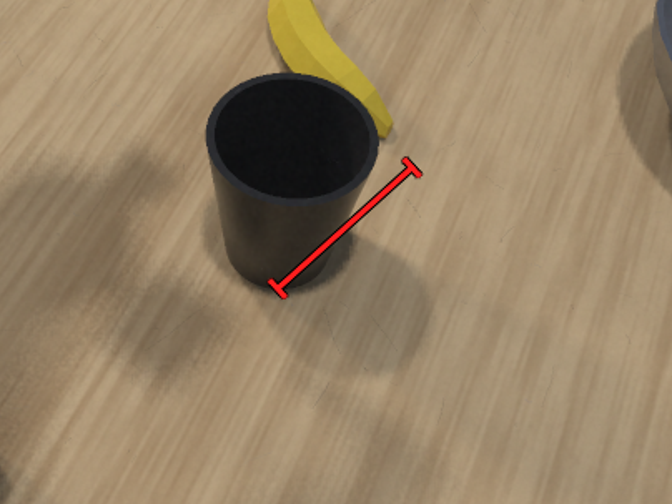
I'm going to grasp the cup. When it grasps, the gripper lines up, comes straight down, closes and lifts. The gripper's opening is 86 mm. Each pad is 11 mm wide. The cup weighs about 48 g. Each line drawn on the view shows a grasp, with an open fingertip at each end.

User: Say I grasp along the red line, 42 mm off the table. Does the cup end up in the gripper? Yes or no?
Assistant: No
